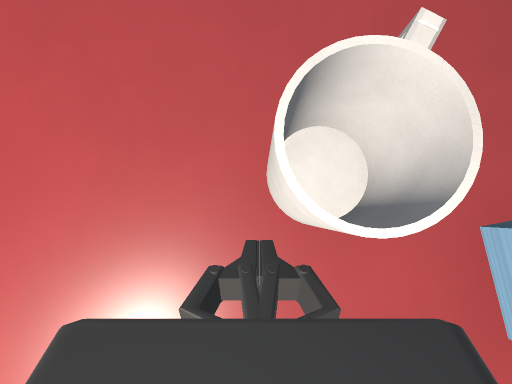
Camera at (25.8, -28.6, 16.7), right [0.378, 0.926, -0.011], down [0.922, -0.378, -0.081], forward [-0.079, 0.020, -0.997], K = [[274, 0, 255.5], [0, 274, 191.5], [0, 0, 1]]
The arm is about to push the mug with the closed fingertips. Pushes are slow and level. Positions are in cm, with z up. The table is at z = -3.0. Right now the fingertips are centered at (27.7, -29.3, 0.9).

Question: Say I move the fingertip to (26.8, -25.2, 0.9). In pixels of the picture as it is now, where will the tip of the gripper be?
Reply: (319, 208)

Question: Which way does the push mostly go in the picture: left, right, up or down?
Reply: right

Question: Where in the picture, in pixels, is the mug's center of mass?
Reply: (340, 153)

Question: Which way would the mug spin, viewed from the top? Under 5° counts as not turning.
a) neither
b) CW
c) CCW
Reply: c

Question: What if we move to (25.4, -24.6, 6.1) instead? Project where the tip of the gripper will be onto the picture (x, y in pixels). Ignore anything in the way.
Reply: (349, 167)

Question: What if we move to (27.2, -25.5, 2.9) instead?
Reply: (326, 217)
